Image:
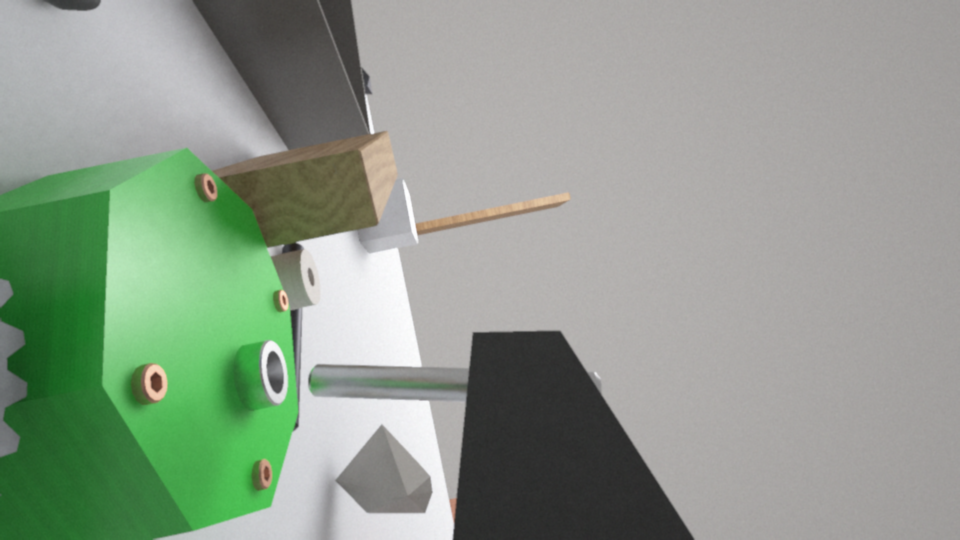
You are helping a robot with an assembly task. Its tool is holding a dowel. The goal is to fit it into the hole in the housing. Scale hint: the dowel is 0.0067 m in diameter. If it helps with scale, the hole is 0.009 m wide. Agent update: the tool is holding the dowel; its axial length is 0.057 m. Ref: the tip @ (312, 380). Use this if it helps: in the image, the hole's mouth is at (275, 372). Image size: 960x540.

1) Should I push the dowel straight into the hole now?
Not yet. Tilt the dowel's tail end 13 deg toward the top of the picture and 5 deg to the far side, pivoting on its tip. Move the dowel 3 mm toward the top of the picture and 1 mm to the far side. Then slide it straight in.
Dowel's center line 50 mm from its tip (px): (561, 388)
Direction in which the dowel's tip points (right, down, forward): [-0.99, -0.01, 0.10]
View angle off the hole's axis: 69 deg
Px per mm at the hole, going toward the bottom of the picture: 4.9
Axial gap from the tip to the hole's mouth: 8 mm
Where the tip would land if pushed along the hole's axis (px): (275, 387)
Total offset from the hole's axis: 3 mm
